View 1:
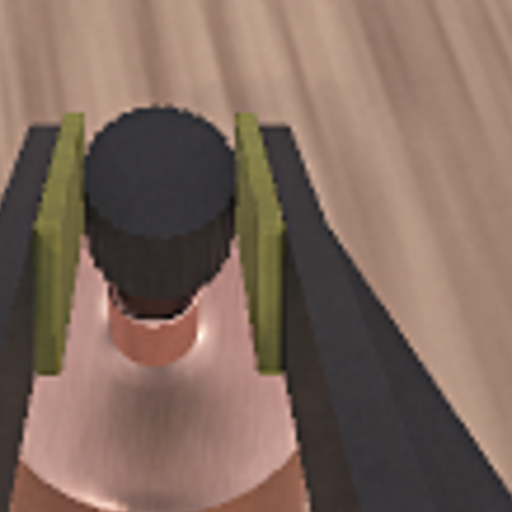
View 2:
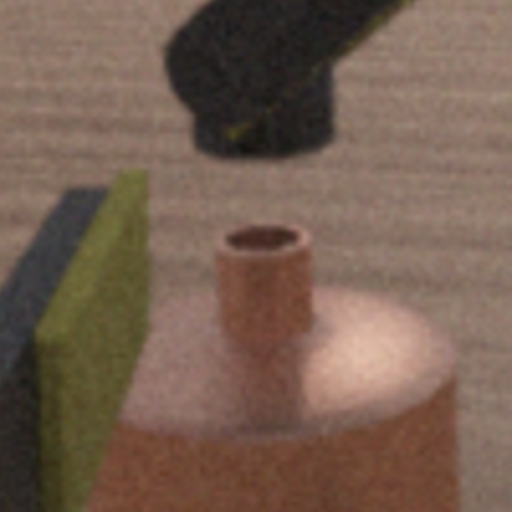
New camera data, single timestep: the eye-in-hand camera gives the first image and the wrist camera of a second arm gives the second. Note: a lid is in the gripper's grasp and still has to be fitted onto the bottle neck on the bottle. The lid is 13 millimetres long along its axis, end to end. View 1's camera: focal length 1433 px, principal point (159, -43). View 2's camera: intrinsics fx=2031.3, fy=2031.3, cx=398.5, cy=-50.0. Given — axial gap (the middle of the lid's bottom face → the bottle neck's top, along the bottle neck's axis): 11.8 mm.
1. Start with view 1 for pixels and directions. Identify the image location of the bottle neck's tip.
(154, 281)
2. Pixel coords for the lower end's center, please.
(159, 233)
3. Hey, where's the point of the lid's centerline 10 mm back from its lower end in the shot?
(159, 184)
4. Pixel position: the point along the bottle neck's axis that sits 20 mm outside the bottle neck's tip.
(153, 189)
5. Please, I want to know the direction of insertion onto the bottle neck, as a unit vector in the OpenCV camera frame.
[0.00, 0.66, 0.75]
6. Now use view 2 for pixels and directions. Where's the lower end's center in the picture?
(264, 139)
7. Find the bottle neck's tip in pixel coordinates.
(262, 238)
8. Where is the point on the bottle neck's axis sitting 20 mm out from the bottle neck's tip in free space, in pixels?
(254, 71)
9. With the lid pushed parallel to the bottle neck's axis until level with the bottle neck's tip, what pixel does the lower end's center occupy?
(269, 237)
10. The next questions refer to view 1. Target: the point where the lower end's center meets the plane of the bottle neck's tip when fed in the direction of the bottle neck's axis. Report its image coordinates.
(159, 285)
